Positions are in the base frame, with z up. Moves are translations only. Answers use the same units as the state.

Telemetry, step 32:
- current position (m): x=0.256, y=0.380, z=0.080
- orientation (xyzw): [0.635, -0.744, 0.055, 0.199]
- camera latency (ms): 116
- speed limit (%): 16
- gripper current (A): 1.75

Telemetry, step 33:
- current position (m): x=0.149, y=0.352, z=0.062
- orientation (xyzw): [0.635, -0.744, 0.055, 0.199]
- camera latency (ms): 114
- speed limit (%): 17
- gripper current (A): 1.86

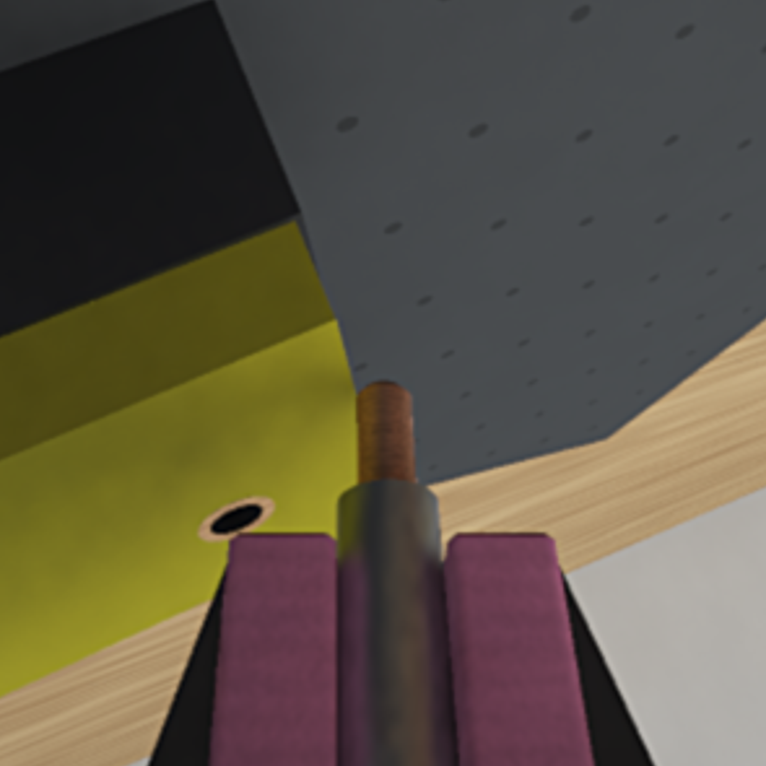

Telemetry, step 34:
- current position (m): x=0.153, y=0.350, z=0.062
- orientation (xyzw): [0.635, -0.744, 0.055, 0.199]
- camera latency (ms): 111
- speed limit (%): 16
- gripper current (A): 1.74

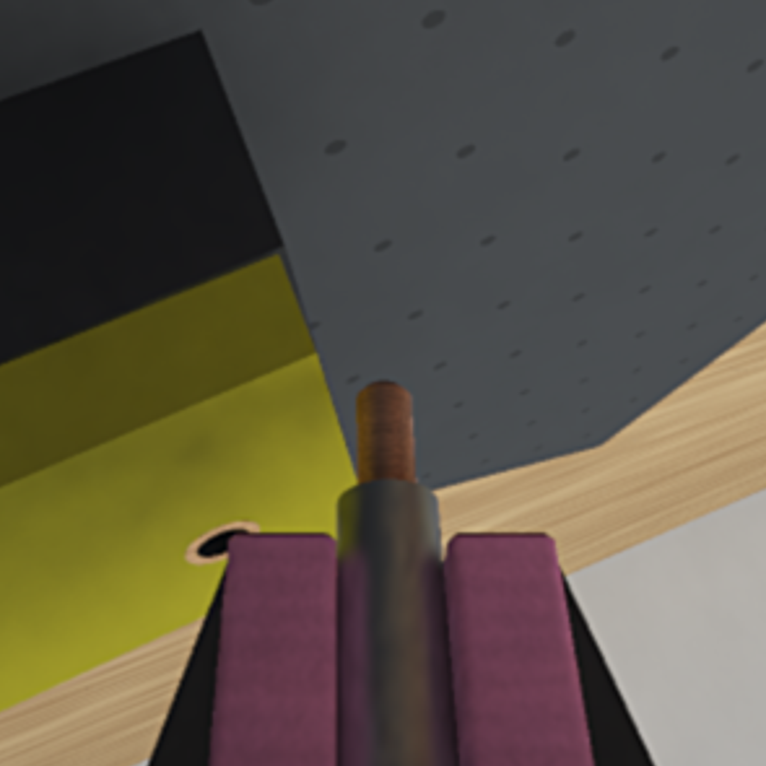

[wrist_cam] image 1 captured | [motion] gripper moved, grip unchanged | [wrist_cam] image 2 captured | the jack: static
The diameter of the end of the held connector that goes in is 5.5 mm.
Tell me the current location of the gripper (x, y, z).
x=0.153, y=0.350, z=0.062

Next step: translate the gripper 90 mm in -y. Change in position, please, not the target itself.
x=0.000, y=-0.090, z=0.000
